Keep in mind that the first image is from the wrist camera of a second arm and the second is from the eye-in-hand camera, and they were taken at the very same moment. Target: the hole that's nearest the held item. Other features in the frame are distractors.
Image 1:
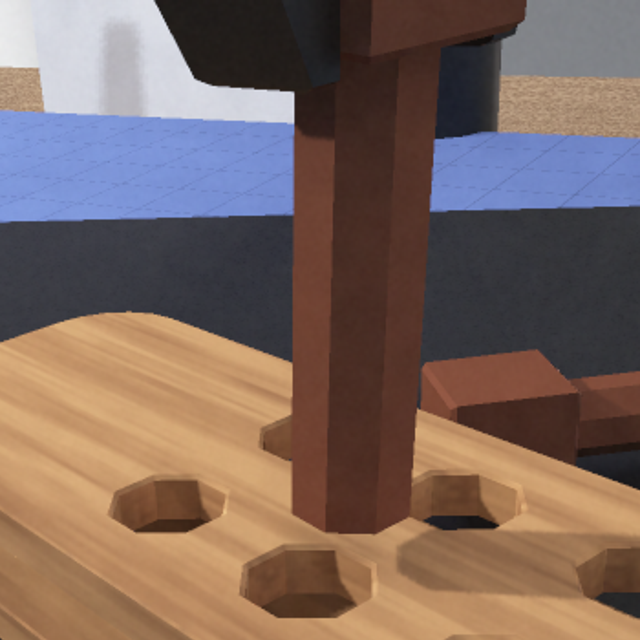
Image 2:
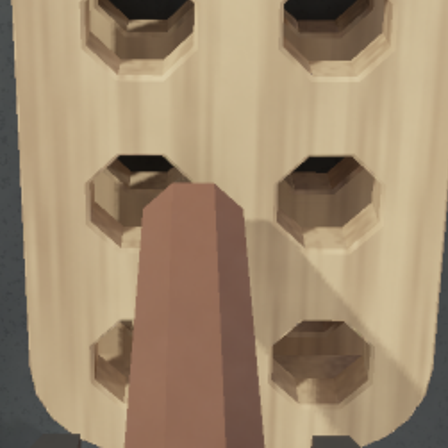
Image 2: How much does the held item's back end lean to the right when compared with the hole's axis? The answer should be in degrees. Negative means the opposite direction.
1

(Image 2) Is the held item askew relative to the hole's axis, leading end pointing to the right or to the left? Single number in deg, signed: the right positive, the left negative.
-1

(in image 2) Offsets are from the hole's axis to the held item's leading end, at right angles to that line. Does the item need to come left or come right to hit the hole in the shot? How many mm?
Left, 7.8 mm

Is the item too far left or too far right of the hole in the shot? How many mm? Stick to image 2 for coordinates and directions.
Right, 7.8 mm

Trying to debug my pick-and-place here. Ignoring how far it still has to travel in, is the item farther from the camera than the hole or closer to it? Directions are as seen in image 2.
Closer

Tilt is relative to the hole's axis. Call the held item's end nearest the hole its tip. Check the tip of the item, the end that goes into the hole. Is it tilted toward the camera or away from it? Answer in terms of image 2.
Toward the camera
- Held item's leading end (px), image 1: (349, 502)
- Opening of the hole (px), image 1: (308, 579)
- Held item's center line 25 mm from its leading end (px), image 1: (356, 315)
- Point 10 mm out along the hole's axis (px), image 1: (305, 509)
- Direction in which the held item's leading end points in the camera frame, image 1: [0.06, 0.86, 0.51]
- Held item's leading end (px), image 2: (193, 226)
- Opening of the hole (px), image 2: (141, 204)
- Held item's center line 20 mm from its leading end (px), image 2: (193, 312)
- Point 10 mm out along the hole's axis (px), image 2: (137, 237)
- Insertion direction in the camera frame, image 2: [-0.01, -0.30, 0.95]
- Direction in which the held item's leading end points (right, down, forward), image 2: [-0.01, -0.36, 0.93]
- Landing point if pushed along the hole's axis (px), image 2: (193, 202)
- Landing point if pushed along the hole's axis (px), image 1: (350, 554)
